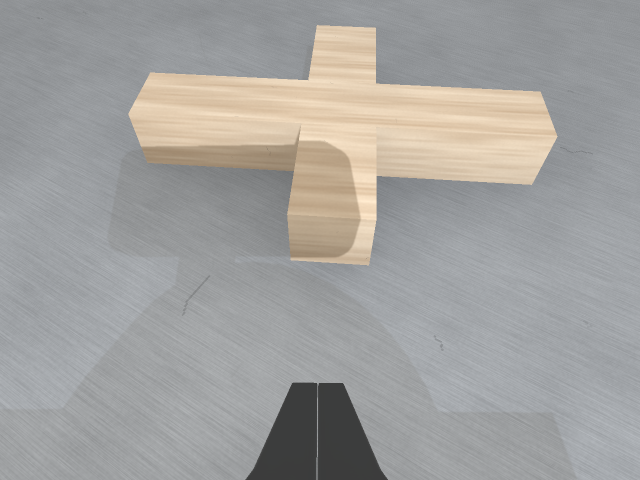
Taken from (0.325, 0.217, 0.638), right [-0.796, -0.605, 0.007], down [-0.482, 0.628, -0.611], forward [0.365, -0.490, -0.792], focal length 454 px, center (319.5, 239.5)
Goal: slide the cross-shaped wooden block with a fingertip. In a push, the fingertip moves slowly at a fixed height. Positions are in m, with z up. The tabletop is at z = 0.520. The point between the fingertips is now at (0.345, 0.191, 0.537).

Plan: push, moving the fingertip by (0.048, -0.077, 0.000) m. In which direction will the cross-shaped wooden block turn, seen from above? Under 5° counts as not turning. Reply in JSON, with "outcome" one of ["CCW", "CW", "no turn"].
{"outcome": "no turn"}
